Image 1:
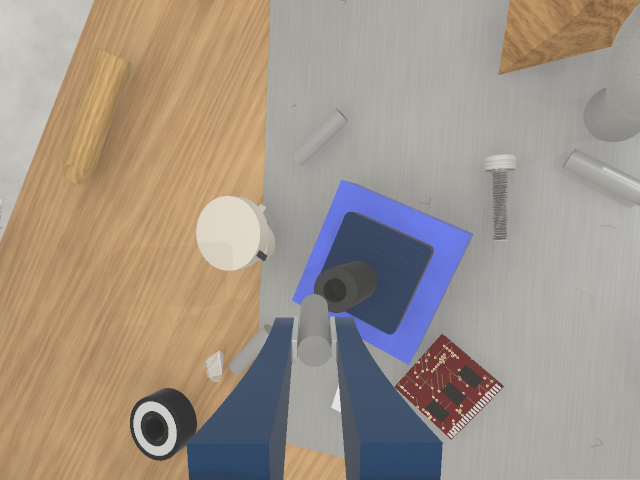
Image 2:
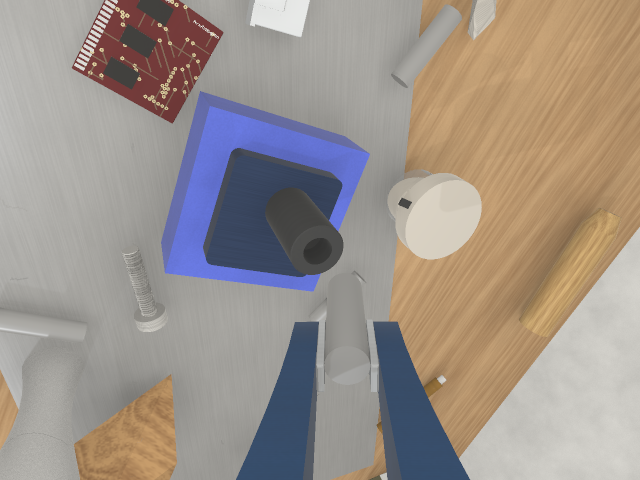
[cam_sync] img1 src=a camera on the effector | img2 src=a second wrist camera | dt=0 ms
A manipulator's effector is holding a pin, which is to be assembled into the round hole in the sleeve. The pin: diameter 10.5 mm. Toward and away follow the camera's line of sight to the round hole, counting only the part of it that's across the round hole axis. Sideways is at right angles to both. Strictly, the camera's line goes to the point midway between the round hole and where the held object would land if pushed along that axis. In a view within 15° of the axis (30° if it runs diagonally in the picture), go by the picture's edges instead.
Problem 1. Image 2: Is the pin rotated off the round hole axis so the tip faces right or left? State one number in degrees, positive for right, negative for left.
14

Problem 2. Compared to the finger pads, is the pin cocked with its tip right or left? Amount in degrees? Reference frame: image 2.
0°

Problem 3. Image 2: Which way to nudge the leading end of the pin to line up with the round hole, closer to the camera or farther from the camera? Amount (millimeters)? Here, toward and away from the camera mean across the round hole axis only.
Farther, 2.7 mm

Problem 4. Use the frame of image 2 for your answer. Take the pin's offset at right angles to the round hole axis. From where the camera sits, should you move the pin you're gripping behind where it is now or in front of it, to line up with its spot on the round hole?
Behind

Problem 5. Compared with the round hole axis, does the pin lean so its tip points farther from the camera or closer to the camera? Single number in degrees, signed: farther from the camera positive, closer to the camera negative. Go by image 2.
19

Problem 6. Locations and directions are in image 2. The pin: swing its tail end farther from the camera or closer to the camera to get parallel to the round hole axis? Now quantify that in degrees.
Farther, 19°
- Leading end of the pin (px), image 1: (314, 306)
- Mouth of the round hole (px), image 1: (334, 290)
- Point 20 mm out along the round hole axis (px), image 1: (318, 297)
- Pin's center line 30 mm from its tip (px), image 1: (314, 339)
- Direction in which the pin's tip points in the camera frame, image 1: [0.00, -0.21, 0.98]
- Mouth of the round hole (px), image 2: (317, 251)
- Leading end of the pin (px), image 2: (344, 288)
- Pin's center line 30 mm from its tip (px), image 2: (346, 344)
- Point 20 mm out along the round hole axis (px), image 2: (339, 281)
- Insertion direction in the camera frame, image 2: [-0.34, -0.46, 0.82]
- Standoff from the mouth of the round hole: 27.2 mm
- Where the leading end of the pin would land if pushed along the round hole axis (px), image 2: (314, 246)
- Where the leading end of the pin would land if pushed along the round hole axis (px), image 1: (337, 296)

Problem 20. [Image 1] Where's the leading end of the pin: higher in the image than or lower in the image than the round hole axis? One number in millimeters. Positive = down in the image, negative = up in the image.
2.7
